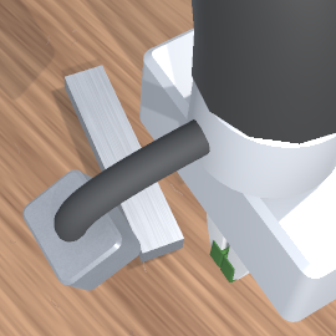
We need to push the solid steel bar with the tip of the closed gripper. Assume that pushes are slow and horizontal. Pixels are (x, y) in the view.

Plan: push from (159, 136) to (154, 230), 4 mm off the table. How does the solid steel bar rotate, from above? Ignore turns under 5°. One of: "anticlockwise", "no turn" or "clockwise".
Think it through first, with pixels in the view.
In the view, it goes mostly down.
The center of mass is at (120, 158).
The push's line passes right of the center of mass.
Pushing down, right of the center of mass, turns it clockwise.
Answer: clockwise
